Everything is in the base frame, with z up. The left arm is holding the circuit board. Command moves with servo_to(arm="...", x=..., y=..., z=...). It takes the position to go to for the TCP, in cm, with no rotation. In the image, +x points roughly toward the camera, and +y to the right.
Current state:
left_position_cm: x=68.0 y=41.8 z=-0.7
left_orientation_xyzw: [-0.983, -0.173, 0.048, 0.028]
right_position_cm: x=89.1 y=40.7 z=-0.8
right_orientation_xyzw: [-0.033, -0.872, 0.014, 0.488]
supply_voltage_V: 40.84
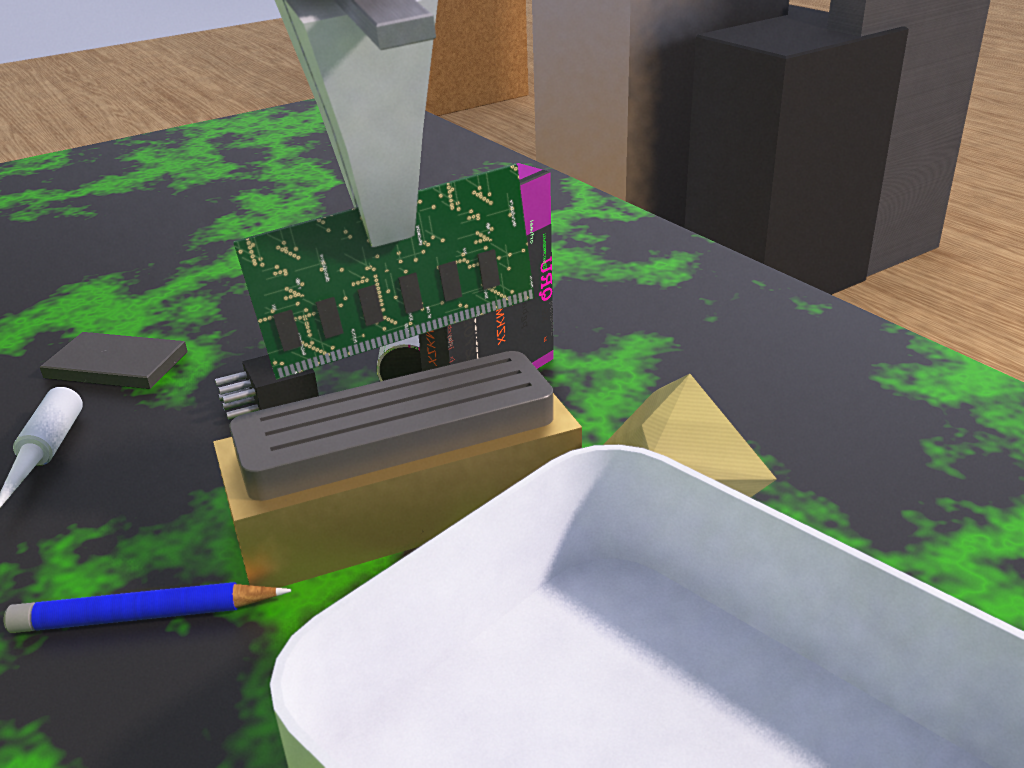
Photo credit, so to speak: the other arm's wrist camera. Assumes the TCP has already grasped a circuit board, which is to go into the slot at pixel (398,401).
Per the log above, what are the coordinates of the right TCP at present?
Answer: x=89.1 y=40.7 z=-0.8

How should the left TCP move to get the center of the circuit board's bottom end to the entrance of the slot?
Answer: servo_to(arm="left", x=68.2, y=41.2, z=-3.2)

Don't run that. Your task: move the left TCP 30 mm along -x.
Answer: servo_to(arm="left", x=65.0, y=41.8, z=-0.7)
